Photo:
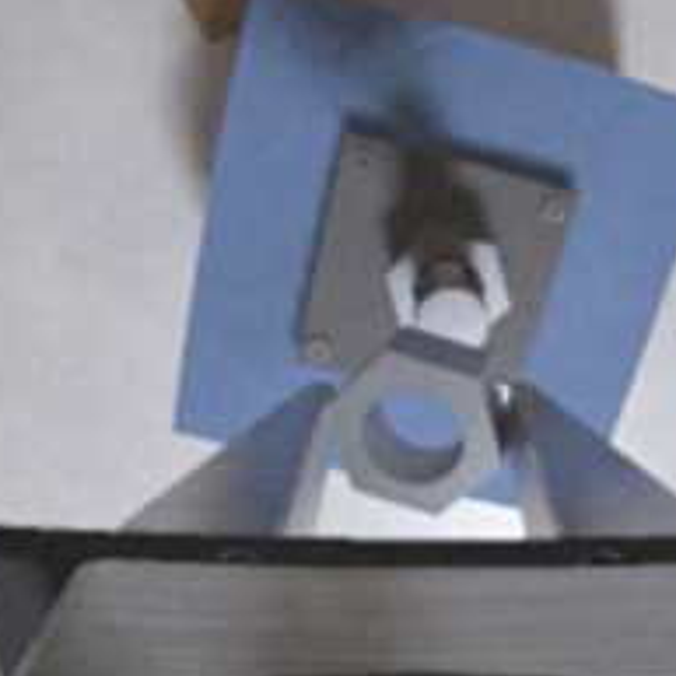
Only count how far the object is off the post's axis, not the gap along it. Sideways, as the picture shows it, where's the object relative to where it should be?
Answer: Too far left
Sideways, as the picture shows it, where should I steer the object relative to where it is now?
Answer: Further right
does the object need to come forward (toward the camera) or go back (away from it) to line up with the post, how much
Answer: forward, 5.1 mm
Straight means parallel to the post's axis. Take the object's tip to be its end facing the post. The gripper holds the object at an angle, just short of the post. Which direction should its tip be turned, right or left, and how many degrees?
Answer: Left, 11 degrees
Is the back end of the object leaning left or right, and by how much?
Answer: Left, 11°
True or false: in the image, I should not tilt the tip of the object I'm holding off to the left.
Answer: False
